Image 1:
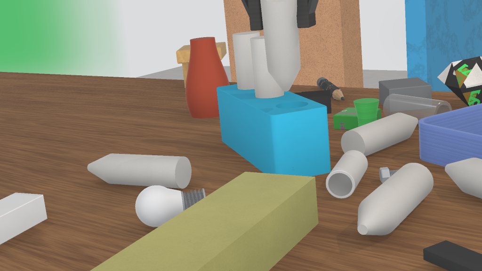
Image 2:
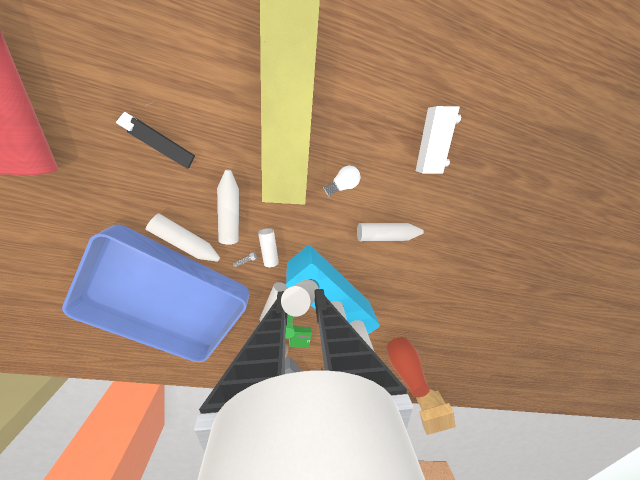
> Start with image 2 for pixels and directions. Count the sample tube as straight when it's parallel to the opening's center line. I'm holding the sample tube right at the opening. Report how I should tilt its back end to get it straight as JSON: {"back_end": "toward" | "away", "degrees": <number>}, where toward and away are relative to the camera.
{"back_end": "away", "degrees": 32}

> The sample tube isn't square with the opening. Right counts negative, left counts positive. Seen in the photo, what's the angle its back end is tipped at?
9°

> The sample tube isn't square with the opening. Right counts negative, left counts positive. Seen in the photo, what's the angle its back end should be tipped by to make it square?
-9°

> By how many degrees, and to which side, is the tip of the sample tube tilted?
9° to the right

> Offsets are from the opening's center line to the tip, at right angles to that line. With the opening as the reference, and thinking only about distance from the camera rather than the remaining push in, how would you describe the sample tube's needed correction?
Further from the camera
